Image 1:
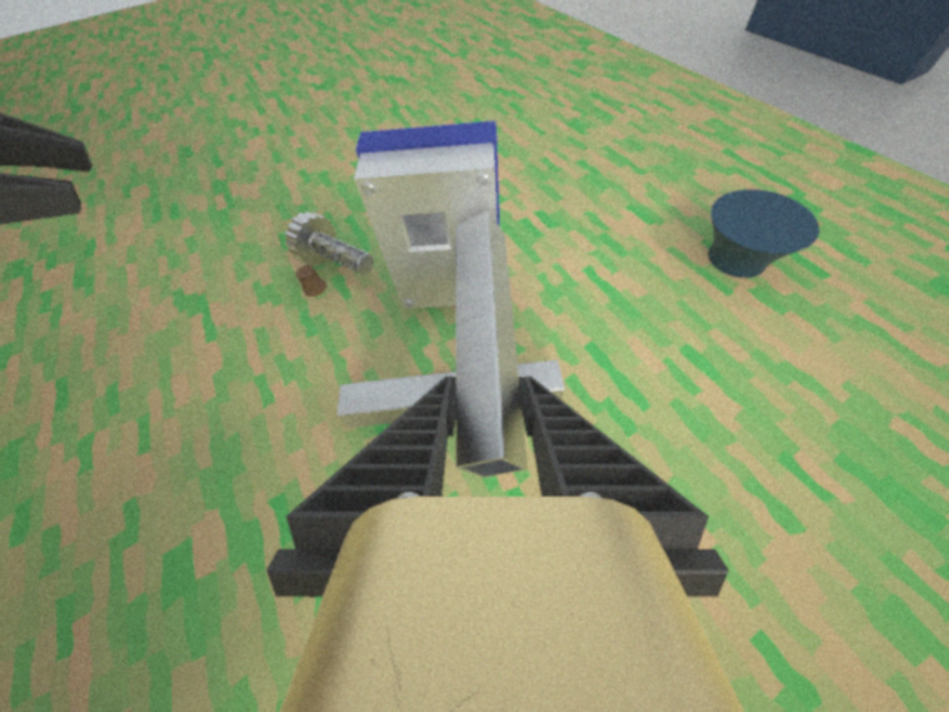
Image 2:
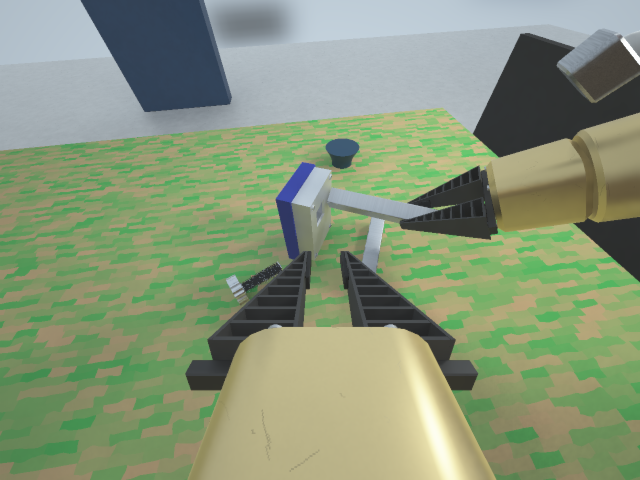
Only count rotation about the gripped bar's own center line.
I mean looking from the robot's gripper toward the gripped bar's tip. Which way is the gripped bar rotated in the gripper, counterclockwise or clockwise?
counterclockwise

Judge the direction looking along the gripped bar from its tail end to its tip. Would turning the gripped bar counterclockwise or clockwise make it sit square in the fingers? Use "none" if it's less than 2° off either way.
clockwise

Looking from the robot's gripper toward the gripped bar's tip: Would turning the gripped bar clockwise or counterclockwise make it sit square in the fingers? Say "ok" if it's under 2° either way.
clockwise
